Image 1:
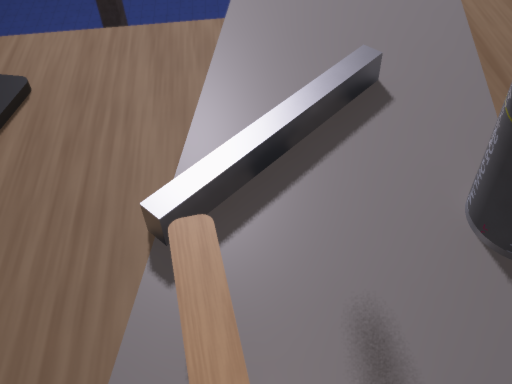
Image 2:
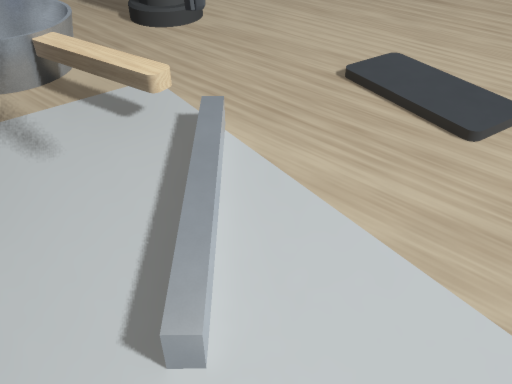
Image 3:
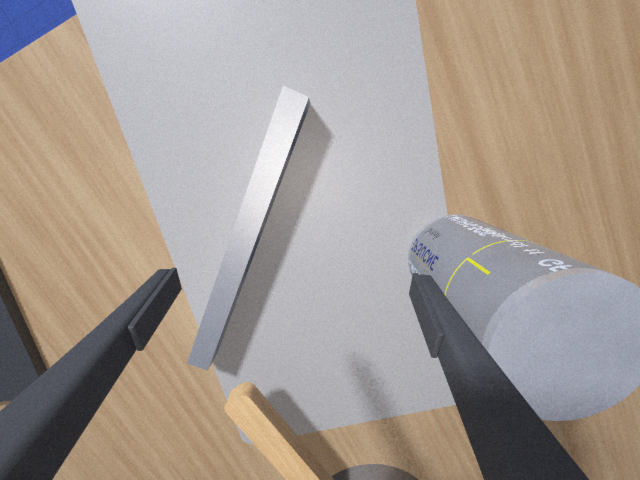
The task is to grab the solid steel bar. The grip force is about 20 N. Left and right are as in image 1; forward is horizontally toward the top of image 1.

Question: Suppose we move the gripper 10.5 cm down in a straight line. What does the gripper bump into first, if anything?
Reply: The solid steel bar
